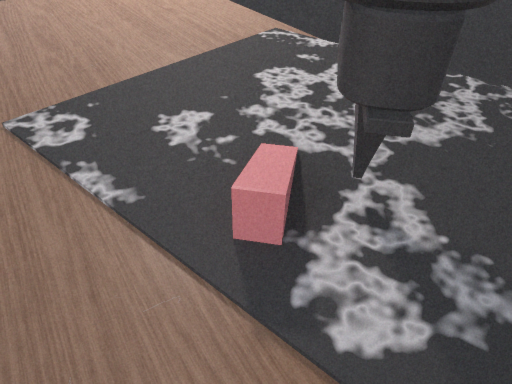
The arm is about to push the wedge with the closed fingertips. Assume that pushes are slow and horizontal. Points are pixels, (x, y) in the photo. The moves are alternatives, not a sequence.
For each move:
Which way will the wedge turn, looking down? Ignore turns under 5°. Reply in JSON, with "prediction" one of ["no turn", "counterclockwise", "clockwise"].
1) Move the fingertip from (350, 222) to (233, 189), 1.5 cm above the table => {"prediction": "clockwise"}
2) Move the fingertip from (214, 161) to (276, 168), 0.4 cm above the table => {"prediction": "clockwise"}
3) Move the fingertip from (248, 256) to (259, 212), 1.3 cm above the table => {"prediction": "no turn"}
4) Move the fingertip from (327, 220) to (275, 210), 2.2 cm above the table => {"prediction": "clockwise"}
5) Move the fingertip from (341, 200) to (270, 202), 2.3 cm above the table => {"prediction": "clockwise"}
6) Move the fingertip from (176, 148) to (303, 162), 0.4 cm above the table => {"prediction": "clockwise"}
